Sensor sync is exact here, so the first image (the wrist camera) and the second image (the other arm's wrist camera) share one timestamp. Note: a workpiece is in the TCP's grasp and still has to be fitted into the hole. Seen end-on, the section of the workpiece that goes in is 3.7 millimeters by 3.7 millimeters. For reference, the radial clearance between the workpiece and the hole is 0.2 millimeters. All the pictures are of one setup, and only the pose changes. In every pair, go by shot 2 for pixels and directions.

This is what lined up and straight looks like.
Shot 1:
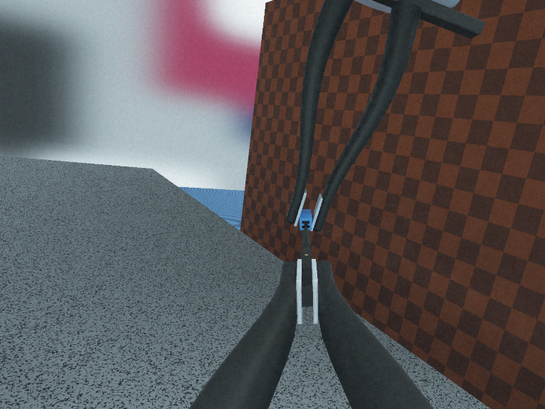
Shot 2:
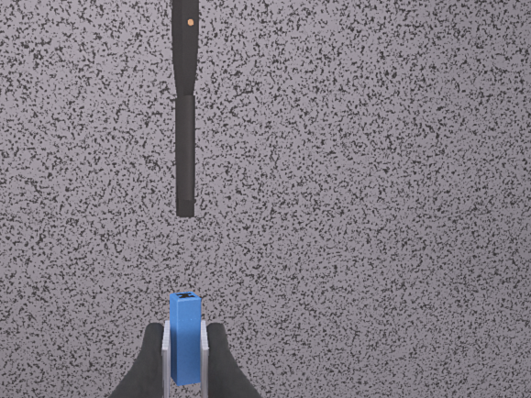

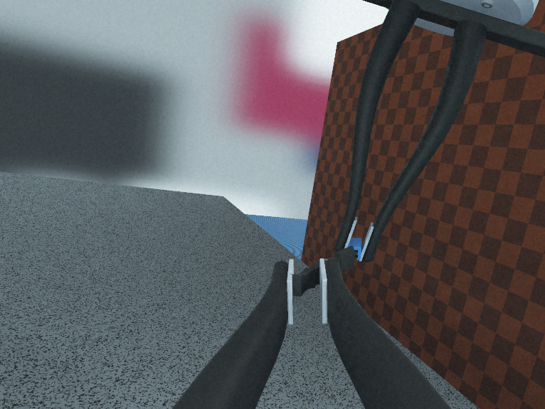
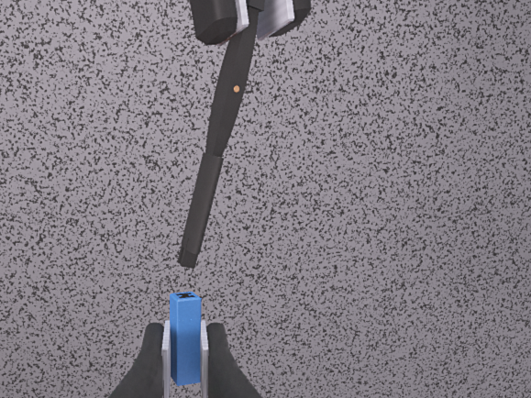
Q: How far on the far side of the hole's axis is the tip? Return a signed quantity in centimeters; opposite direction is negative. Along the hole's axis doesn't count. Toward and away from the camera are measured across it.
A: -0.14
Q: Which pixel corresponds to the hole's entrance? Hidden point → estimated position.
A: [185, 295]
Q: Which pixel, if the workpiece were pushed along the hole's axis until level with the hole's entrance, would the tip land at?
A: [185, 296]
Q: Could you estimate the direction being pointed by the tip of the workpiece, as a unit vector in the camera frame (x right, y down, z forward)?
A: [-0.23, 0.92, 0.30]
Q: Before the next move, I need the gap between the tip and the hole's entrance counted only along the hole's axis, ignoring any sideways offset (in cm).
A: 0.83 cm

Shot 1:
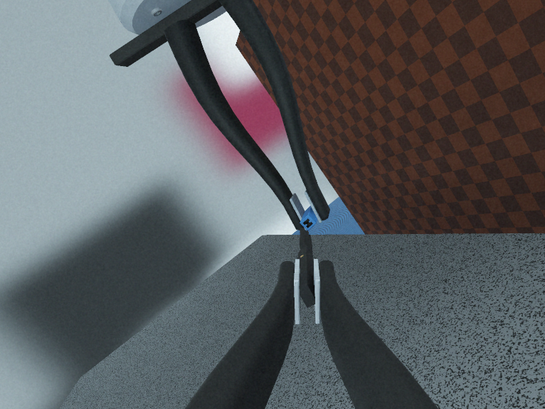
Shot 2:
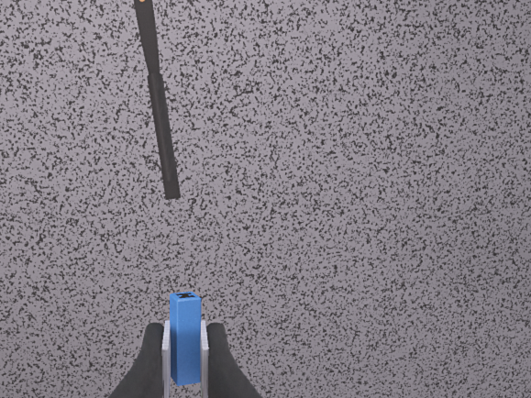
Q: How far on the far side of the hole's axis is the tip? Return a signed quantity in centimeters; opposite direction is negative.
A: -0.12
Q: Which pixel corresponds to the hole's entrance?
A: [185, 295]
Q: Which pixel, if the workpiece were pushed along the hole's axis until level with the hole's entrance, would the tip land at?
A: [174, 296]
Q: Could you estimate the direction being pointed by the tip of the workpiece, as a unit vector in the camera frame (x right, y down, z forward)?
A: [0.15, 0.95, 0.28]
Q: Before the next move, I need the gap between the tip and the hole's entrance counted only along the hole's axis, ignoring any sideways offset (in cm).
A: 2.52 cm

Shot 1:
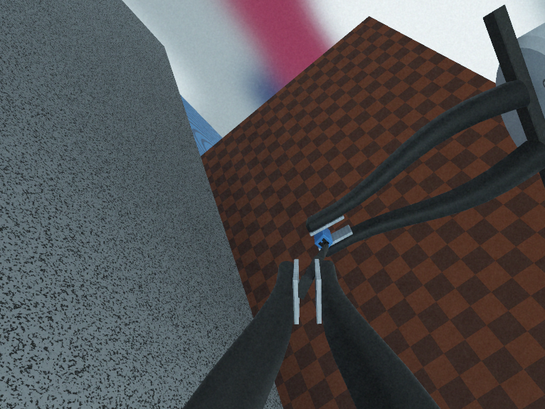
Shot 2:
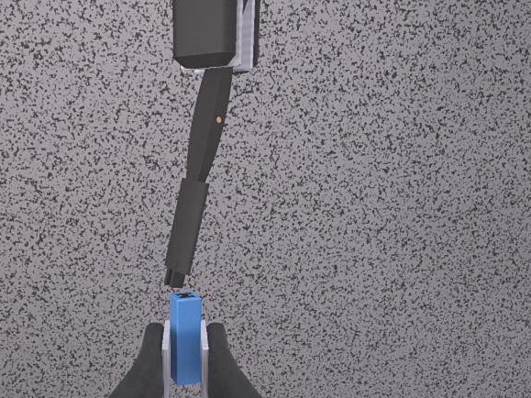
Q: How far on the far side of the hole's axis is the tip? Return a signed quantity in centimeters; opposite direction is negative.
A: +0.19
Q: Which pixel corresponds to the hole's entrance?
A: [185, 295]
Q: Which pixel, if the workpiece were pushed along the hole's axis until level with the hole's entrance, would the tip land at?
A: [173, 293]
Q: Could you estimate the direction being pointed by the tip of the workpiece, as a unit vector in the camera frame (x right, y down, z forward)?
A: [-0.21, 0.95, 0.23]
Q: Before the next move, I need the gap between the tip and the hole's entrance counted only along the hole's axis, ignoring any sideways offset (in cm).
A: 0.20 cm
